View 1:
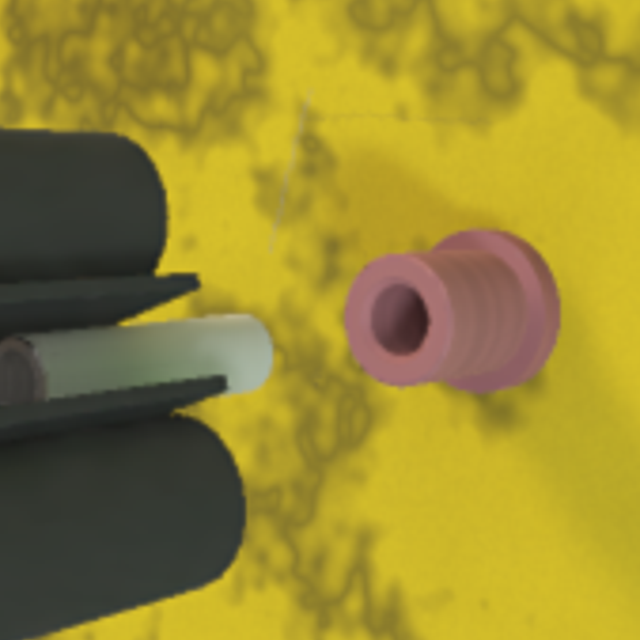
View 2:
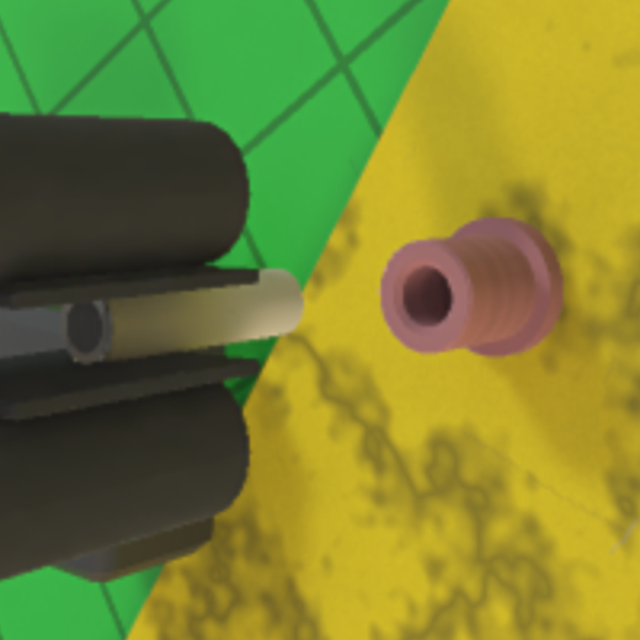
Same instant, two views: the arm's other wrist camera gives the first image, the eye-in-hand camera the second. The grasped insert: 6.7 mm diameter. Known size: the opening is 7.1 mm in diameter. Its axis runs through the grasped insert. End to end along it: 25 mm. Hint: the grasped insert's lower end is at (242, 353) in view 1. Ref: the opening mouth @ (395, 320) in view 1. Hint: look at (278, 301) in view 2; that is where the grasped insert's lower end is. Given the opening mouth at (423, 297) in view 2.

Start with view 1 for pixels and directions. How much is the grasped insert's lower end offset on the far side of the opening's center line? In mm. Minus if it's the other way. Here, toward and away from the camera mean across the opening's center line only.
-1.2

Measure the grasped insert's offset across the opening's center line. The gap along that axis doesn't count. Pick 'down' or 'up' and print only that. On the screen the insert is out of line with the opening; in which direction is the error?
down

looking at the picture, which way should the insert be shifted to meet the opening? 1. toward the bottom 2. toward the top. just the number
2
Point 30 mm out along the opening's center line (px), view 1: (179, 345)
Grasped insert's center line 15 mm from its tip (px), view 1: (112, 369)
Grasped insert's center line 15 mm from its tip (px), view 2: (168, 315)
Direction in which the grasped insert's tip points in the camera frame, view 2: [0.54, 0.00, 0.84]
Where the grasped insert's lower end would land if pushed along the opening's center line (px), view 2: (416, 283)
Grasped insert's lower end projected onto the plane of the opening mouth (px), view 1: (406, 332)
